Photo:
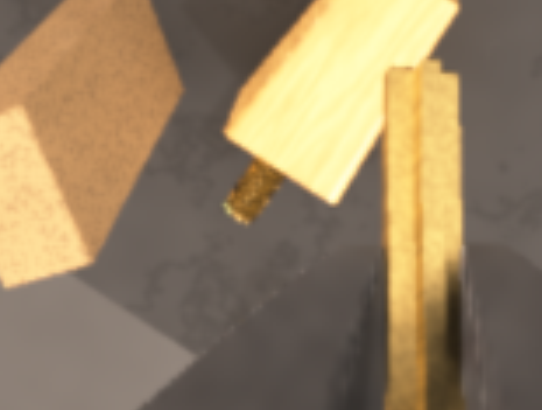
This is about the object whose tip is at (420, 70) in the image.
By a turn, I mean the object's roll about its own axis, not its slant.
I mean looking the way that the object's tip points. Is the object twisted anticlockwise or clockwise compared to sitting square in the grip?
Clockwise
